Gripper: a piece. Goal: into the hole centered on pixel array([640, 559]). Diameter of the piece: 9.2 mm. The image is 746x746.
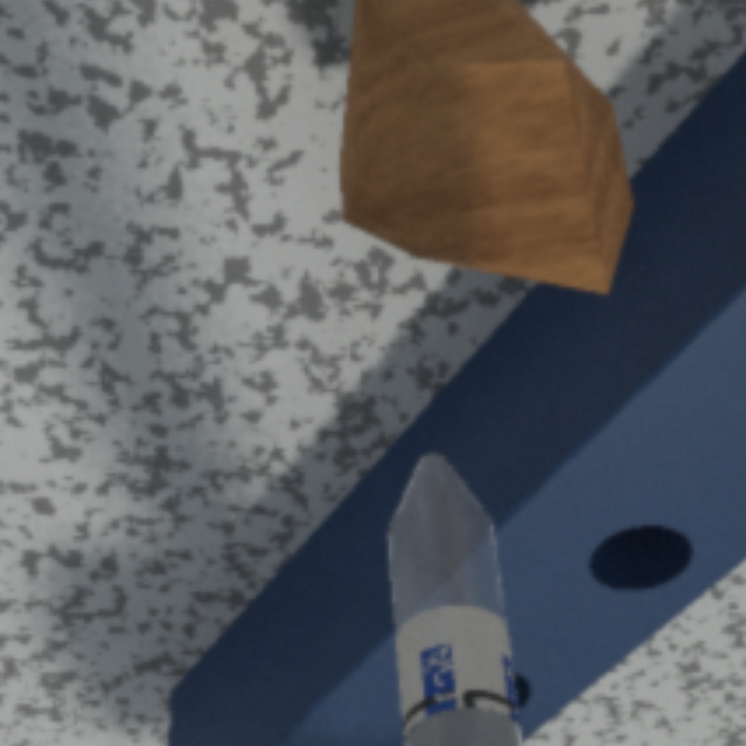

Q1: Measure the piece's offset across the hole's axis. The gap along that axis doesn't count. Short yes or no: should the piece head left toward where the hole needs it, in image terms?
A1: No

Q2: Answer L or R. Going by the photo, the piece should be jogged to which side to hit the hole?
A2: R

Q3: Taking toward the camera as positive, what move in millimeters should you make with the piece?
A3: -32 mm
